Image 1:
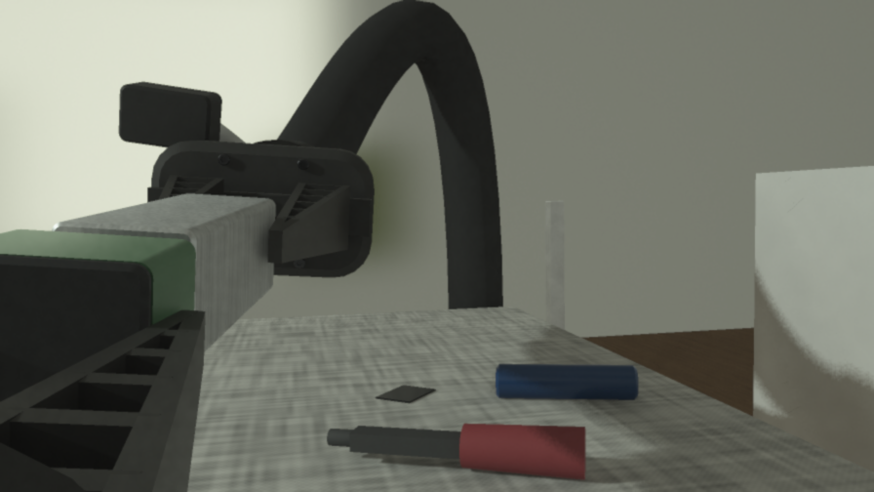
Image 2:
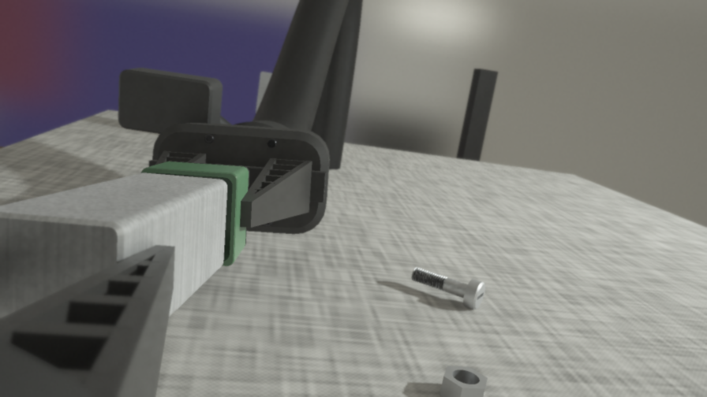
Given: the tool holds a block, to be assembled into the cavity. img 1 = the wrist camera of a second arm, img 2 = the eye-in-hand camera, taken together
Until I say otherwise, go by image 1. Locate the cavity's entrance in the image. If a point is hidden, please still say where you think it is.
(102, 323)
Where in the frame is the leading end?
(122, 296)
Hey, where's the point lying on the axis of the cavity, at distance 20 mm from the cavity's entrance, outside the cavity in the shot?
(136, 300)
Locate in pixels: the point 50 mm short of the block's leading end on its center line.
(196, 258)
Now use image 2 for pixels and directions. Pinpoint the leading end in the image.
(181, 220)
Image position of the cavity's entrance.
(187, 217)
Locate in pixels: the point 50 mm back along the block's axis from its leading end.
(116, 254)
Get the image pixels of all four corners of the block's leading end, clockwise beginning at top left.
(140, 174), (225, 182), (221, 265), (137, 258)
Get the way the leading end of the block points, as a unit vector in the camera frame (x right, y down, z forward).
[0.03, -0.13, 0.99]
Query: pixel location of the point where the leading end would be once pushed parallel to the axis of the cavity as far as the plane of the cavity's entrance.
(192, 213)
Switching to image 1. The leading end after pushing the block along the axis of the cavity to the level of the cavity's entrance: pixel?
(94, 313)
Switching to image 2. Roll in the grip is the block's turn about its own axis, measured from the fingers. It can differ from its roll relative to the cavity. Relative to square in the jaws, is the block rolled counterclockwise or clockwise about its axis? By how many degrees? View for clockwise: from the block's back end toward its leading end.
0 deg
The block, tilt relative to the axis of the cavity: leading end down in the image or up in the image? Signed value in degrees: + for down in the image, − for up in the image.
1
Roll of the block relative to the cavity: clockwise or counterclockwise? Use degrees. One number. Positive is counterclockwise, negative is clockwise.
-1
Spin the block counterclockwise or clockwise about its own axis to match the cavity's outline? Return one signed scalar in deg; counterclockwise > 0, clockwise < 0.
1
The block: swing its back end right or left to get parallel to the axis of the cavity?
right
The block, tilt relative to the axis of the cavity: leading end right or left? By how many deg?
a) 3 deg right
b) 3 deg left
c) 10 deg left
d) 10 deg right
a
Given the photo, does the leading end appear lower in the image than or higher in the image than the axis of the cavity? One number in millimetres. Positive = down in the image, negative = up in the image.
-1.7
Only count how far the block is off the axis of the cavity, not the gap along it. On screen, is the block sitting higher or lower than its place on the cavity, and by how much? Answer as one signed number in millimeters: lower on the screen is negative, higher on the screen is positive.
+1.7 mm
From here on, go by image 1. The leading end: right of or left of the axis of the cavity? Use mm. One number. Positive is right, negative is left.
-1.4
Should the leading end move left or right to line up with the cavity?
right
